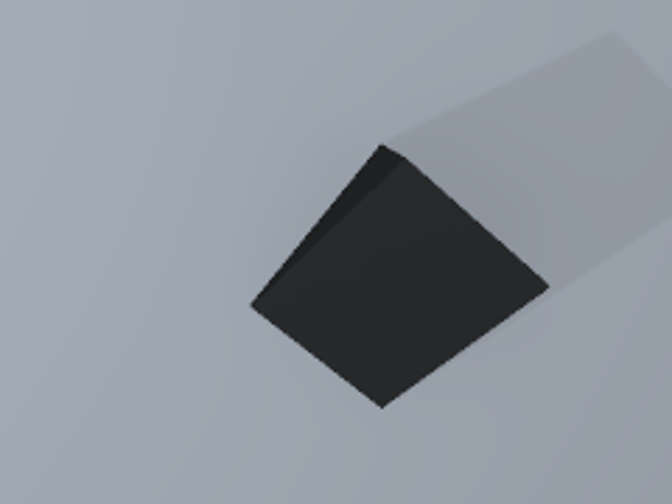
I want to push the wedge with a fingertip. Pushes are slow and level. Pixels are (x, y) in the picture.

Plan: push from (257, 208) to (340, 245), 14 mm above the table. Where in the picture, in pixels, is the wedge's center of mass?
(406, 270)

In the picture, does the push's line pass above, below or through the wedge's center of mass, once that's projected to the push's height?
Through it

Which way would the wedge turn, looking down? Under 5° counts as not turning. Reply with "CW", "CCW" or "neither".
neither
